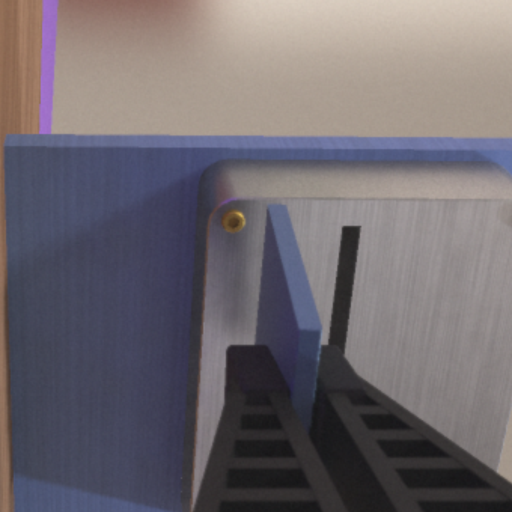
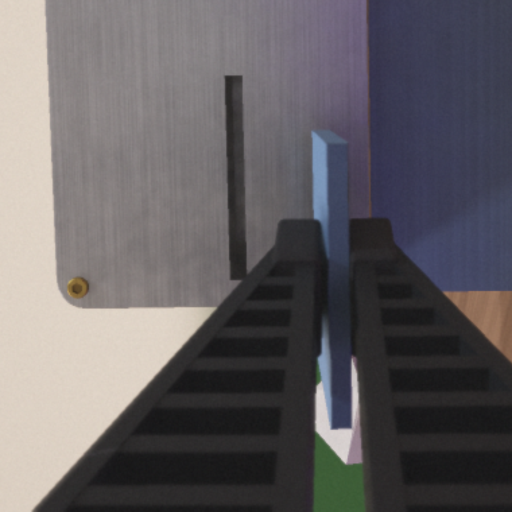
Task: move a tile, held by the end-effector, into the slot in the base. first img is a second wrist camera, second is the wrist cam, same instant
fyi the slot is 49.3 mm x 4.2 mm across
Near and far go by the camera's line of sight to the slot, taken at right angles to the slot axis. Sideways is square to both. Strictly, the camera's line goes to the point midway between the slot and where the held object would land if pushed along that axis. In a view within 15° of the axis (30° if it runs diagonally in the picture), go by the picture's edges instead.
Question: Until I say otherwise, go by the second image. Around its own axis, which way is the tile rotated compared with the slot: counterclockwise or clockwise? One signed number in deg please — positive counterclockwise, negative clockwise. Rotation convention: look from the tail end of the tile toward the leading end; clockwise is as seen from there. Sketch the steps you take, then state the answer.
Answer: Across its leading end, its midline runs from [314, 240] to [331, 239]
Matched to the slot, that would run from [314, 240] to [331, 239]
So it's rolled about 0°
So: 0

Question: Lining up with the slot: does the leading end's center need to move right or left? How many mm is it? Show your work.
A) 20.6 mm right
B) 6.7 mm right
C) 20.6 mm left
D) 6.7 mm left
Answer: Leading end at [322, 239], slot at [235, 178]
Gap along the axis ≈ 15.7 mm
Pushed straight in, it lands at [321, 227]
Its miss has a component of 85.9 px right
Scale that way ≈ 4.17 px/mm
Offset = 85.9 / 4.17 = 20.6 mm
So: C

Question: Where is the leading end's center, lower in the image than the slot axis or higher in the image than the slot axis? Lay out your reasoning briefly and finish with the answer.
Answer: Leading end at [322, 239], slot at [235, 178]
Gap along the axis ≈ 15.7 mm
Pushed straight in, it lands at [321, 227]
Its miss has a component of 49.0 px down in the image
Scale that way ≈ 4.14 px/mm
Offset = 49.0 / 4.14 = 11.8 mm
So: lower
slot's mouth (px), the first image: [339, 321]
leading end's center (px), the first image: [266, 307]
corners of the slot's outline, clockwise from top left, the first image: [342, 225], [361, 225], [337, 409], [320, 409]
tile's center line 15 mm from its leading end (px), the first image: [274, 344]
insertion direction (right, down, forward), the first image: [0.02, -0.41, 0.91]
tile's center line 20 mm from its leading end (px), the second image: [328, 256]
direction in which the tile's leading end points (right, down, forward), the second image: [-0.03, -0.06, 1.00]
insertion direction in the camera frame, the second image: [0.02, -0.08, 1.00]
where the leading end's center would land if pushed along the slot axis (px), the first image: [256, 274]

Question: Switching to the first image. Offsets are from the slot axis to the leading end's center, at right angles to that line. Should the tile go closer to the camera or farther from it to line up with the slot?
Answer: Farther

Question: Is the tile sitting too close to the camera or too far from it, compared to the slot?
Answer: Too close

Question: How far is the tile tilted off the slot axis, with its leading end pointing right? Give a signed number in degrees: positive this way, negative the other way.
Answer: 3

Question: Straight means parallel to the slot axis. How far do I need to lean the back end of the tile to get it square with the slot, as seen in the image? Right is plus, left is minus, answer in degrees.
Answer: 3°
